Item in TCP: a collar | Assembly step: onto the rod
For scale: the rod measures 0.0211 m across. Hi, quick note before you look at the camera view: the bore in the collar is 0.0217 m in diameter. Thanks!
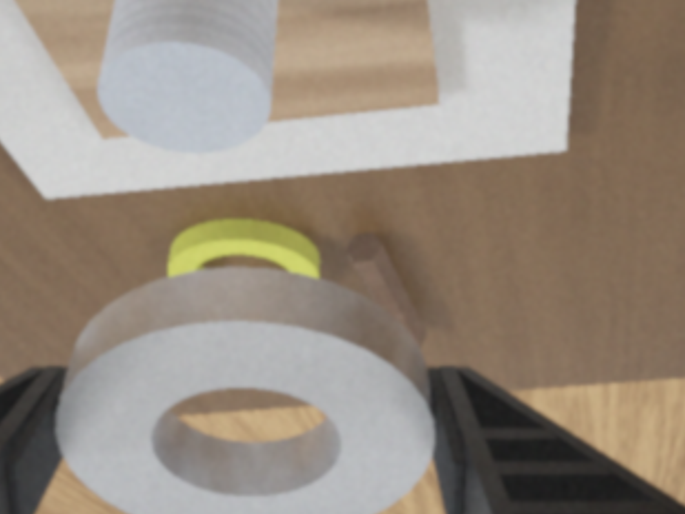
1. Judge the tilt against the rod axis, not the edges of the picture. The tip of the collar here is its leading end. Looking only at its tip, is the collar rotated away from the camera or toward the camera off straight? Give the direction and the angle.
Away from the camera, 15°
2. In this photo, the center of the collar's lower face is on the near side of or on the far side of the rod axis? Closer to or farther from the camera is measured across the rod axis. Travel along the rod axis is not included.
far side
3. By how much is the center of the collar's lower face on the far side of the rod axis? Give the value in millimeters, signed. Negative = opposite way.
16.7
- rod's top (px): [184, 102]
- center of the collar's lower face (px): [250, 390]
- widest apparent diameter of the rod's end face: 174 px
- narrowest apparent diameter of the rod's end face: 109 px
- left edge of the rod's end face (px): [97, 92]
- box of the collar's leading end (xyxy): [70, 265, 428, 486]
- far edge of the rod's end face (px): [183, 152]
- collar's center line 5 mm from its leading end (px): [248, 425]
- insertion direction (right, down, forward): [0.02, -0.83, 0.56]
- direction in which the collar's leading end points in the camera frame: [0.00, -0.66, 0.75]
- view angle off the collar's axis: 53°
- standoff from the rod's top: 29.8 mm
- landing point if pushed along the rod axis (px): [264, 187]
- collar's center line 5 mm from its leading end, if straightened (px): [247, 430]
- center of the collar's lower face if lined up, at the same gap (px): [154, 322]
